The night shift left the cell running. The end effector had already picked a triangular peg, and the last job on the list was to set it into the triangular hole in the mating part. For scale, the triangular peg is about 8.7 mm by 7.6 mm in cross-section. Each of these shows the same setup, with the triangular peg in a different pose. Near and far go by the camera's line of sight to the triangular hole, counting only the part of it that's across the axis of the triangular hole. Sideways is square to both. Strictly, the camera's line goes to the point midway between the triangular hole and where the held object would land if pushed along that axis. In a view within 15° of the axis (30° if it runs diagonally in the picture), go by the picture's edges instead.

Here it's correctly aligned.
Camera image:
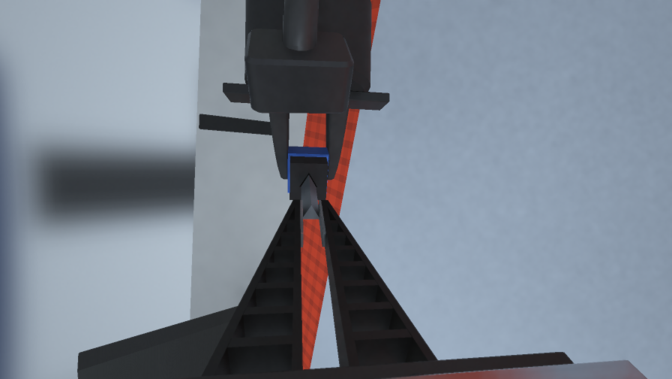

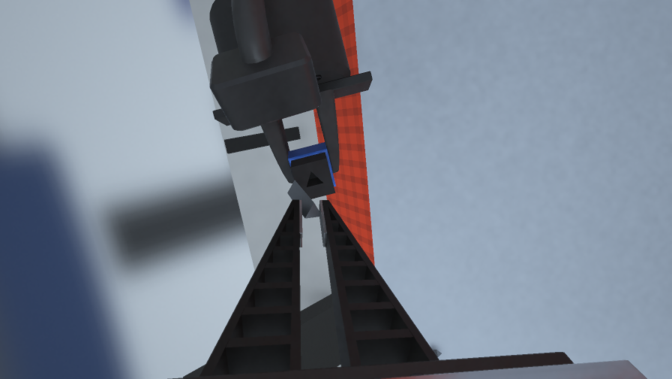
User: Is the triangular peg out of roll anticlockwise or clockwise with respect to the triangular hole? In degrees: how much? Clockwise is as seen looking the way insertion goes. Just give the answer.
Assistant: clockwise, 17°
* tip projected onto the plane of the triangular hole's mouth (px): x=294, y=183

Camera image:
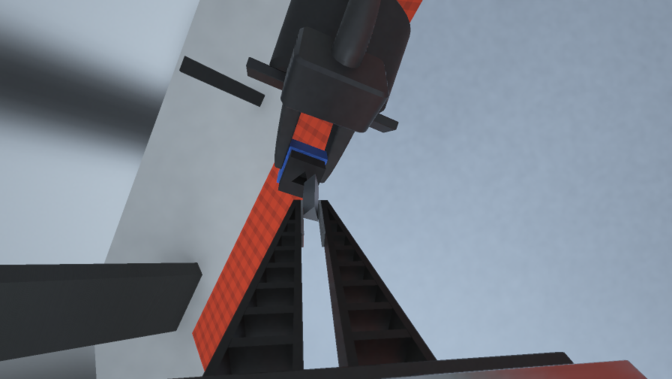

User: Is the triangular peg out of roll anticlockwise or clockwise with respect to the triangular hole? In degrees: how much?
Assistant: anticlockwise, 4°
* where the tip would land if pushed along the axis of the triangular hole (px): x=312, y=176

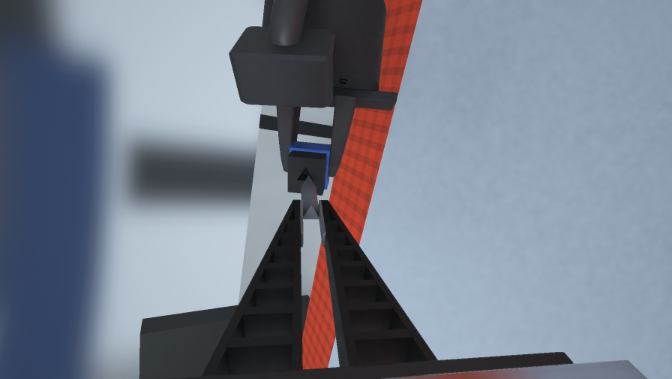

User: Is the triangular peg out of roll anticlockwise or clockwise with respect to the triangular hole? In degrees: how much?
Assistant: 0°
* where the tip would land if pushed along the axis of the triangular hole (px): x=310, y=178

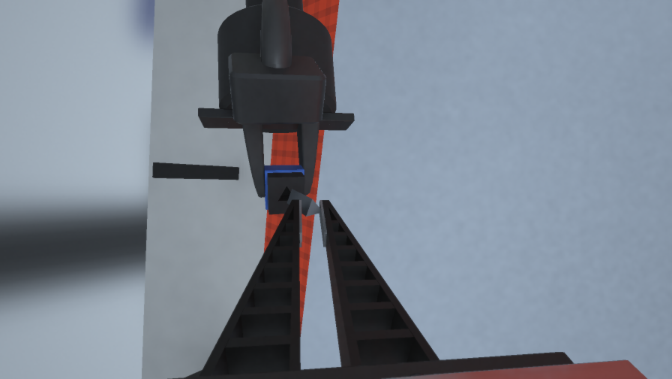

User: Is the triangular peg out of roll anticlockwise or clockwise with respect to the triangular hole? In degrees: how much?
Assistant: anticlockwise, 8°
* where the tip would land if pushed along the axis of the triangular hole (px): x=291, y=192
